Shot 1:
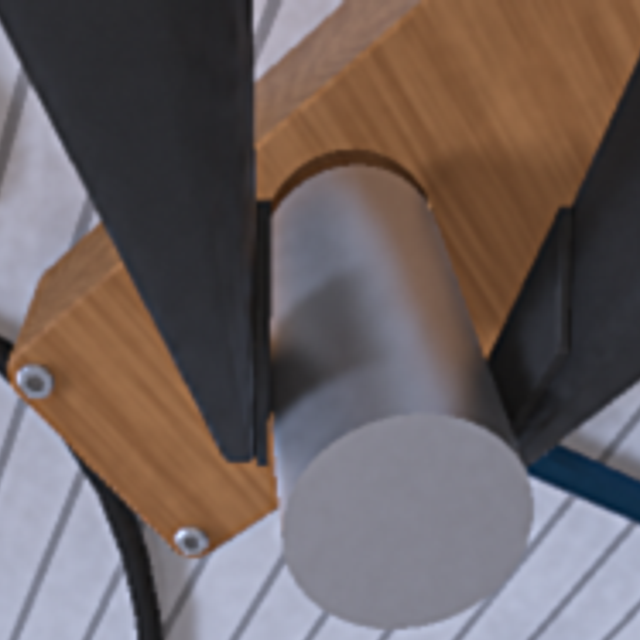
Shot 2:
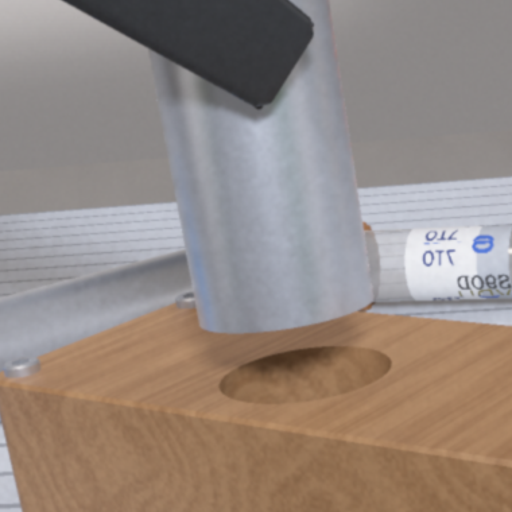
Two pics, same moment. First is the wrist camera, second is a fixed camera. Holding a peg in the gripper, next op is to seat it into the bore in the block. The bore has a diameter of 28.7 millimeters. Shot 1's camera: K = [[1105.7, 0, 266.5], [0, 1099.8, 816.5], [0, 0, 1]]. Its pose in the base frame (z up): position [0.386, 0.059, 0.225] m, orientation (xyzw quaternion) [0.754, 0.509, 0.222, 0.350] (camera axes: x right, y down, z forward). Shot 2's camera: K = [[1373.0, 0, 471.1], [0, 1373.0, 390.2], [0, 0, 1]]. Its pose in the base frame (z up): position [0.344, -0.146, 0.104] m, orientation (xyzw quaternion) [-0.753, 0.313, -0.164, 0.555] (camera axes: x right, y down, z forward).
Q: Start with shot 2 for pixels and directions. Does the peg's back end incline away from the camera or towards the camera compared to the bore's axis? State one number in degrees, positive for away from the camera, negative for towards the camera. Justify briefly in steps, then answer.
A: Leading end at (287, 309)
30 mm back along its center line: (255, 124)
If it were straight, that would be at (259, 125)
The difference has a component of 1.5 px away from the camera
At about 0.85 px/mm, that's 1.5 / 0.85 = 1.8 mm
Its back end leans asin(1.8 / 30) = 3° that way, so its leading end points towards the camera
Final answer: 3

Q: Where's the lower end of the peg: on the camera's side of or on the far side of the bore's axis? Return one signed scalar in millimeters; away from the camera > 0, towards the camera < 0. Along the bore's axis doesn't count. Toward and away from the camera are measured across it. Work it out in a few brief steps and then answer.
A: Shot 2: leading end at (287, 309), bore at (305, 373)
Shot 1: leading end at (350, 265), bore at (347, 245)
Let g be the gap along the axis, d the offset away from shot 2's camera, and s the offset to the right in shot 2
s ≈ -1.5 mm
In shot 2 it looks 10.7 mm out along the axis: 0.95 g + 0.3 d = 10.7
In shot 1 it looks 0.2 mm across the axis (right is positive): 0.96 d - 0.28 s = 0.2
Solving: g = 11.3 mm, d = -0.2 mm
Final answer: -0.2
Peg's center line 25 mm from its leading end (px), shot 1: (366, 339)
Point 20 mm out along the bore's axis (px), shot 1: (351, 299)
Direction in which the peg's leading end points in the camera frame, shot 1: [-0.04, -0.75, 0.66]
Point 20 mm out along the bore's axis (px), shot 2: (288, 256)
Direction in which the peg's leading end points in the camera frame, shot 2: [0.13, 0.95, 0.28]
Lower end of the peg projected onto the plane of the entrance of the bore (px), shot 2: (296, 375)
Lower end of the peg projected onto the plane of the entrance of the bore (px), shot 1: (348, 236)
